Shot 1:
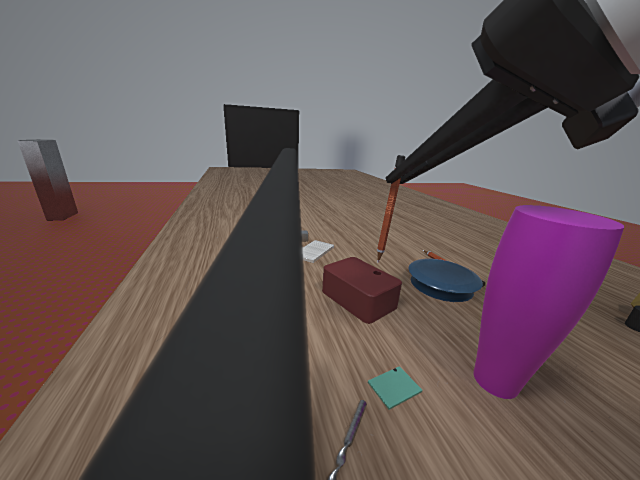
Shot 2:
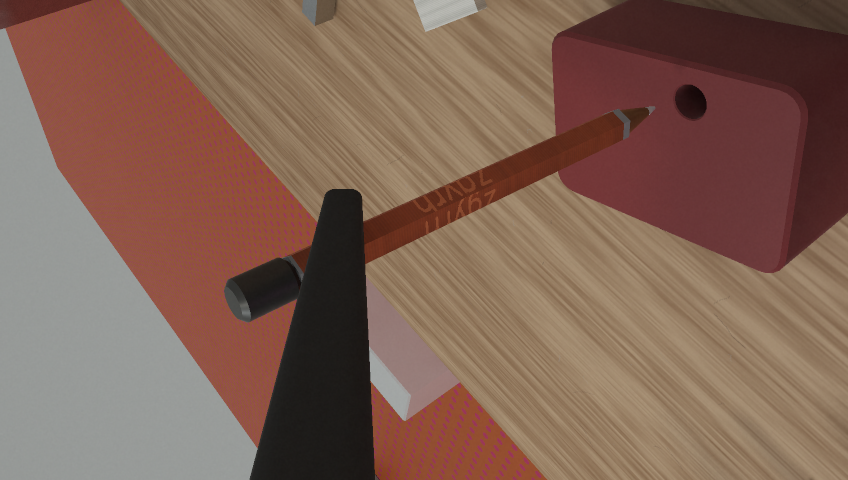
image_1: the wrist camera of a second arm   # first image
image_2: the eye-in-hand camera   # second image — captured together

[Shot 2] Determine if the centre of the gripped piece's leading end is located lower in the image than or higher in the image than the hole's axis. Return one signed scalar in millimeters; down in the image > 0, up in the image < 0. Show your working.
Leading end at (654, 107), hole at (689, 102)
Gap along the axis ≈ 10.7 mm
Pushed straight in, it lands at (681, 91)
Its miss has a component of 13.3 px up in the image
Scale that way ≈ 4.05 px/mm
Offset = 13.3 / 4.05 = 3.3 mm
Final answer: -3.3
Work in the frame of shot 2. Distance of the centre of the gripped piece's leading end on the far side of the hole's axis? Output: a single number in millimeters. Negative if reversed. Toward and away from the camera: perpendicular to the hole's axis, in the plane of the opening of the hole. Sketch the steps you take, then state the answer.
Shot 2: leading end at (654, 107), hole at (689, 102)
Shot 1: leading end at (378, 262), hole at (377, 272)
Let g be the gap along the axis, d the offset away from shot 2's camera, and s the offset downward in shot 2
s ≈ -3.3 mm
In shot 2 it looks 7.5 mm out along the axis: 0.66 g + 0.75 d + 0.01 s = 7.5
In shot 1 it looks 11.0 mm out along the axis: 0.89 g - 0.03 d - 0.46 s = 11.0
Solving: g = 10.7 mm, d = 0.6 mm
Final answer: 0.6
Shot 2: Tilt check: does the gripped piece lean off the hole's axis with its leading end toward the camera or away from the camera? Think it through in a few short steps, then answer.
If it were straight, the gripped piece would be seen about 44° from end-on
It's seen about 40° from end-on
Its back end leans 44 - 40 = 4° toward the camera, so its leading end points away from the camera
Final answer: away
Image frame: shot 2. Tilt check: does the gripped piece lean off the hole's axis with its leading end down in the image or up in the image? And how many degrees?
down, 4 deg
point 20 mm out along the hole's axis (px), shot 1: (379, 256)
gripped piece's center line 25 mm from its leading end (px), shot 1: (382, 241)
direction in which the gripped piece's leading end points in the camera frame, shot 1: [-0.13, 0.93, 0.34]
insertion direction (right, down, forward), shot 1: [-0.05, 0.92, 0.39]
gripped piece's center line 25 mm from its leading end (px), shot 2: (585, 139)
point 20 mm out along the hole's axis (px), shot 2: (637, 133)
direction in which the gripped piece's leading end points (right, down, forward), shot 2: [0.77, -0.38, 0.51]
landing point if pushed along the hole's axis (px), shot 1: (376, 271)
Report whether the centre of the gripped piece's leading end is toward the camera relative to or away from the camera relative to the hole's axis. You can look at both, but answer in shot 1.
away
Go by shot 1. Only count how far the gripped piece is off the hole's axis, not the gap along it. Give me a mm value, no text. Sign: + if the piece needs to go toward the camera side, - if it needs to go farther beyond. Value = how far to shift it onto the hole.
3.2
